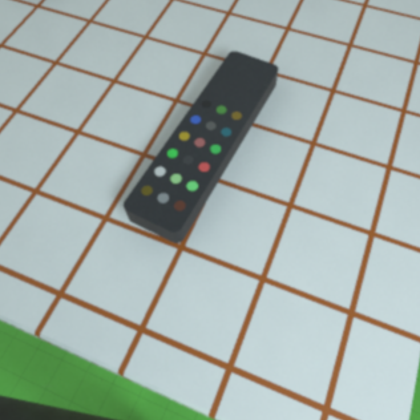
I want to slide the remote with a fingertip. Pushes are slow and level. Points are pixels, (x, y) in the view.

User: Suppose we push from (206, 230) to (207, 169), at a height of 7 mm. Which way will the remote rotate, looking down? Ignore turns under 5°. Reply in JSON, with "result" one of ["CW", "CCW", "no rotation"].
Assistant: {"result": "CW"}
